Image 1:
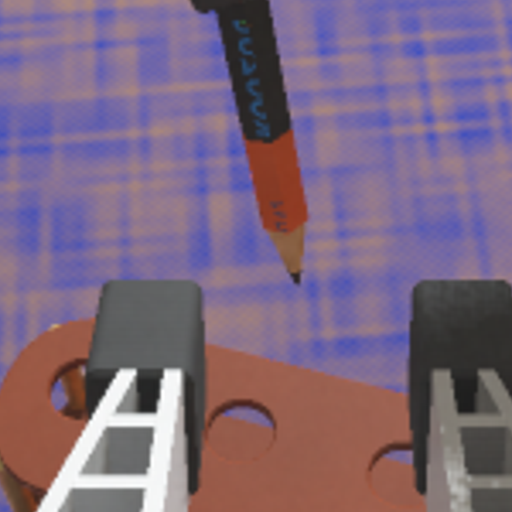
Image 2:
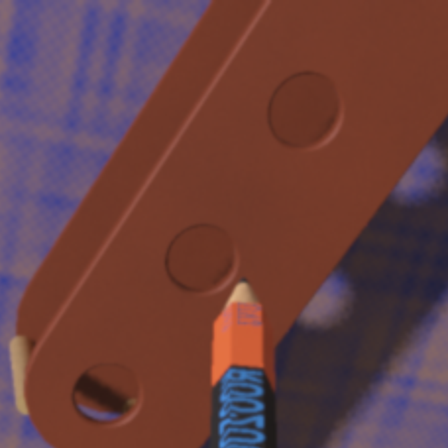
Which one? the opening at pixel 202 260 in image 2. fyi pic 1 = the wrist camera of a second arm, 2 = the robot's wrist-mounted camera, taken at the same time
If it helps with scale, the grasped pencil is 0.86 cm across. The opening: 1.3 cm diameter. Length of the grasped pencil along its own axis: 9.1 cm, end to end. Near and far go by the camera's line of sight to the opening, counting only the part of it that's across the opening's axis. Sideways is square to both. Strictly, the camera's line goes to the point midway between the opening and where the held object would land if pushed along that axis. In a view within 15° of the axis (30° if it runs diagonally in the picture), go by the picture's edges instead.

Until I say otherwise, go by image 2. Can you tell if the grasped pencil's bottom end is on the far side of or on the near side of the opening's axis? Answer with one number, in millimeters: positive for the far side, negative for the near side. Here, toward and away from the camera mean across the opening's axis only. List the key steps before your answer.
Image 2: leading end at (243, 279), opening at (202, 260)
Image 1: leading end at (297, 283), opening at (240, 430)
Let g be the gap along the axis, d the offset away from image 2's camera, and s the offset to the right in image 2
s ≈ 4.9 mm
In image 2 it looks 5.3 mm out along the axis: 0.39 g + 0.92 d - 0.02 s = 5.3
In image 1 it looks 23.3 mm out along the axis: 0.47 g - 0.5 d - 0.73 s = 23.3
Solving: g = 43.7 mm, d = -12.7 mm
Final answer: -12.7
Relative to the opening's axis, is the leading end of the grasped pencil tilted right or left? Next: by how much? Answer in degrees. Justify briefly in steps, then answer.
Leading end at (243, 279)
30 mm back along its center line: (243, 371)
If it were straight, that would be at (284, 360)
The difference has a component of 41.5 px left
At about 7.3 px/mm, that's 41.5 / 7.3 = 5.7 mm
Its rear end leans asin(5.7 / 30) = 11° that way, so its leading end points right
Final answer: 11° right
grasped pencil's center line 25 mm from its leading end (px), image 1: (275, 175)
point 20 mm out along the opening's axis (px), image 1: (232, 379)
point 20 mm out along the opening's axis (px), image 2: (221, 301)
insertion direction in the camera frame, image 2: [-0.19, -0.54, 0.82]
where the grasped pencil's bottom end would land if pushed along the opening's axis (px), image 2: (198, 190)
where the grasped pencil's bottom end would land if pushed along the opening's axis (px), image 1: (305, 407)
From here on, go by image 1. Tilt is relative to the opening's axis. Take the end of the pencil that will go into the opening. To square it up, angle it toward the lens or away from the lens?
Away from the lens
